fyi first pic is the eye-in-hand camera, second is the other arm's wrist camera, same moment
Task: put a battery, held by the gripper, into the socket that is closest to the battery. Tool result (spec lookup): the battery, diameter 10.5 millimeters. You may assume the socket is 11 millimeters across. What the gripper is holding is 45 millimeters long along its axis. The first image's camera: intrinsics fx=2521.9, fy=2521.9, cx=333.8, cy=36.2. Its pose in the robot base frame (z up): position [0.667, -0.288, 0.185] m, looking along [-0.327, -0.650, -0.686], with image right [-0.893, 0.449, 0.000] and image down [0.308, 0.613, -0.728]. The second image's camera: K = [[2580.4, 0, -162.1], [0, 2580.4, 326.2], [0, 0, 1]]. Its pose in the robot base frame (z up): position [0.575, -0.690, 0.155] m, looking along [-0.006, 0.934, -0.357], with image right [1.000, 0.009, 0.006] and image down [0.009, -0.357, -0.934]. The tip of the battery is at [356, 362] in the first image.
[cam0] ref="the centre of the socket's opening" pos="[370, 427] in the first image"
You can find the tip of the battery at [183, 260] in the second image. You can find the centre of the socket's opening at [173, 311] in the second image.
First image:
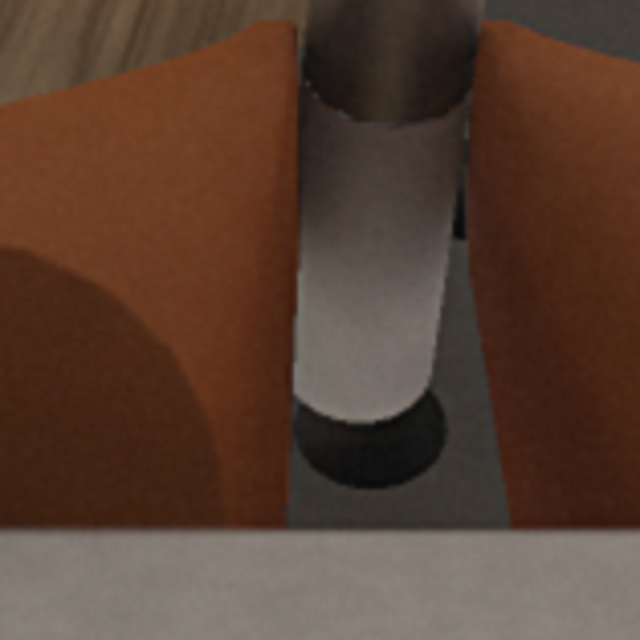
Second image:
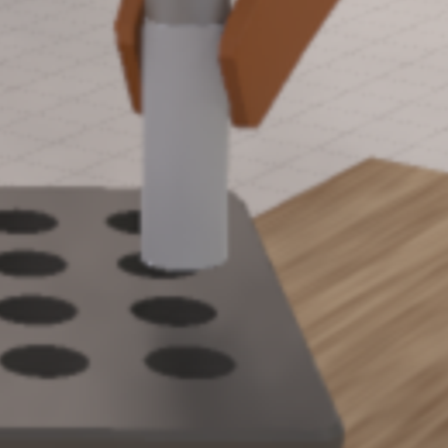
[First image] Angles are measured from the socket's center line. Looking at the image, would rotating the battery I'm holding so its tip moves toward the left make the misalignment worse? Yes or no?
Yes

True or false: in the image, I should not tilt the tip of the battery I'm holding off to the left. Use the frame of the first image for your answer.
True
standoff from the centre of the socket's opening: 7 mm
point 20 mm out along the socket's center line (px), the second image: [181, 158]
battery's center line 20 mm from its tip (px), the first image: [376, 174]

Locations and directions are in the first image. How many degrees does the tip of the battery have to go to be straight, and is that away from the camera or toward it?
3°, toward the camera

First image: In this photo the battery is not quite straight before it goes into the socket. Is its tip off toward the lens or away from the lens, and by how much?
Away from the lens, 3°
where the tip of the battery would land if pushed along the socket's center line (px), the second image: [180, 313]
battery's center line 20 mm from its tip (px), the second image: [186, 102]
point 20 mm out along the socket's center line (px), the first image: [373, 238]
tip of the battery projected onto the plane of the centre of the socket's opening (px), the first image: [356, 425]

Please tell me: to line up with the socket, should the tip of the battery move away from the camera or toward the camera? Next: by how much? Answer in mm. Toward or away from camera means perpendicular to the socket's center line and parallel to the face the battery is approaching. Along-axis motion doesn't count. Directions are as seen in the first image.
0 mm
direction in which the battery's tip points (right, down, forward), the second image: [0.02, 0.96, 0.29]

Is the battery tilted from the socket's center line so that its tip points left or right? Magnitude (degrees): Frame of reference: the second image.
right, 2°

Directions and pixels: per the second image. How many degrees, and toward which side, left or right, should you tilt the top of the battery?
2 degrees, right
